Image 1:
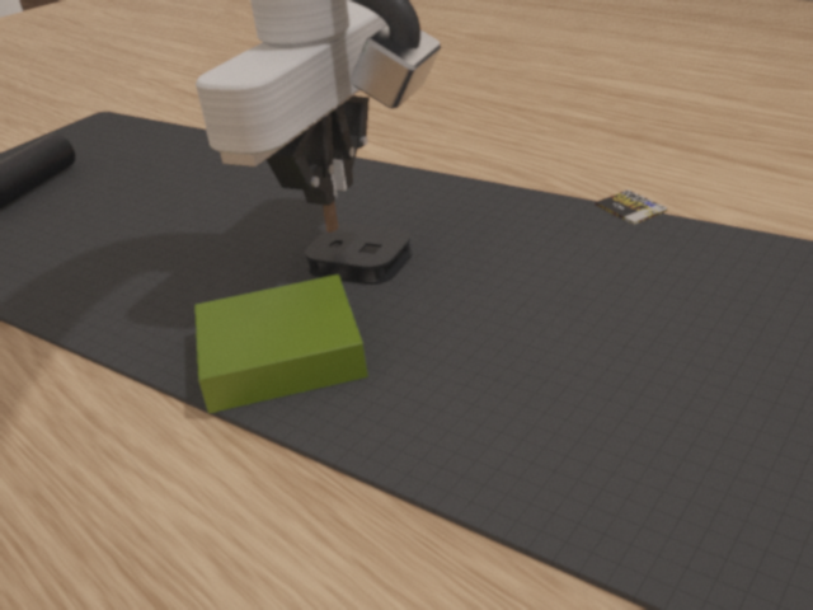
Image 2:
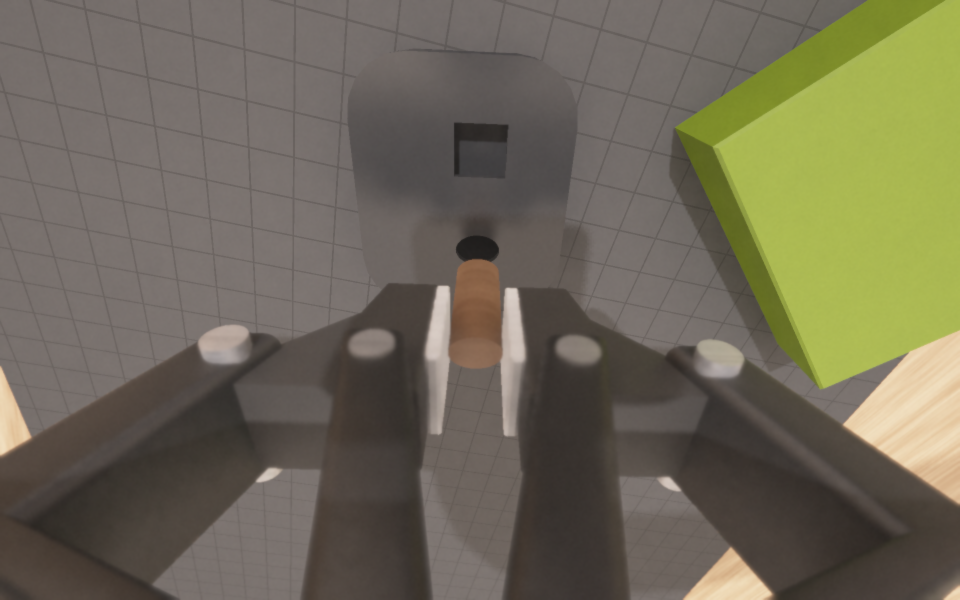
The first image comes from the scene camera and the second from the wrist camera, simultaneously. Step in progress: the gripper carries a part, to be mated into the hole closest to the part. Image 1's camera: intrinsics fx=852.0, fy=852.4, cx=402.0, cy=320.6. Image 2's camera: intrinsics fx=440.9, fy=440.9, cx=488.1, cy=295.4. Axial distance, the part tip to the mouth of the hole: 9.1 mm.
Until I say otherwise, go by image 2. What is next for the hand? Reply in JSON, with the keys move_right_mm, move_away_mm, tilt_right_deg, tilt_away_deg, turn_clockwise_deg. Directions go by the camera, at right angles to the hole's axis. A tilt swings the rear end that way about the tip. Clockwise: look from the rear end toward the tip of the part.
{"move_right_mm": -0.2, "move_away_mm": -0.4, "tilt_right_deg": 0, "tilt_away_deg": 0, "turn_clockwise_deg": 0}

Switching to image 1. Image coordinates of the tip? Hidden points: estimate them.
(332, 228)

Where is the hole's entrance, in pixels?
(336, 243)

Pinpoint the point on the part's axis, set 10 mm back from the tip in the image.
(329, 211)

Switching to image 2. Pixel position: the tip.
(478, 272)

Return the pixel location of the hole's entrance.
(477, 250)

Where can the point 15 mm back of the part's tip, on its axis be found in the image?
(476, 314)

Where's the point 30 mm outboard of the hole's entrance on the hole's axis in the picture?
(474, 334)

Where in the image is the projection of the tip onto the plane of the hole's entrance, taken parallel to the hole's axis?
(478, 252)

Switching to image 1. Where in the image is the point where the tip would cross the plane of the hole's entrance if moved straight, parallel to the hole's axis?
(335, 244)
